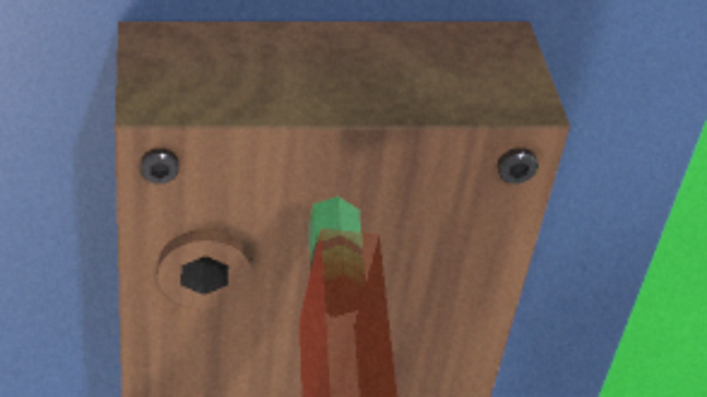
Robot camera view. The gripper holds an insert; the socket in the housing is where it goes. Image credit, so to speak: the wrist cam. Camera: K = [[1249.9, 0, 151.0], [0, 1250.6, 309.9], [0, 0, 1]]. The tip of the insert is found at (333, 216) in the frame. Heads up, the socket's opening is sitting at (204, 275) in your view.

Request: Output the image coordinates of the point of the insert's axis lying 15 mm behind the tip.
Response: (339, 300)
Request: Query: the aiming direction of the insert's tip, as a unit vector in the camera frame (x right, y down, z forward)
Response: [0.06, -0.68, 0.73]
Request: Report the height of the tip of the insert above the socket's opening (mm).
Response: 7
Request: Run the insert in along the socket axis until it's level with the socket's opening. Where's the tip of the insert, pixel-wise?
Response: (327, 177)
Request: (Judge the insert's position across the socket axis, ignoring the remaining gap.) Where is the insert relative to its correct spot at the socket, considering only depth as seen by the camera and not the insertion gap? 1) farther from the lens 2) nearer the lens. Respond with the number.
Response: 2
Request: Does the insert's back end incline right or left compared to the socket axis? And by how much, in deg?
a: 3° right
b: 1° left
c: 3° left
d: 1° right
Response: c
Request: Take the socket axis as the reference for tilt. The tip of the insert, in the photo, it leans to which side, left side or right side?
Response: right
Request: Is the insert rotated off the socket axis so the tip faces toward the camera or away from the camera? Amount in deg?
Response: 3° away
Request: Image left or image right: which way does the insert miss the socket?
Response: Image right
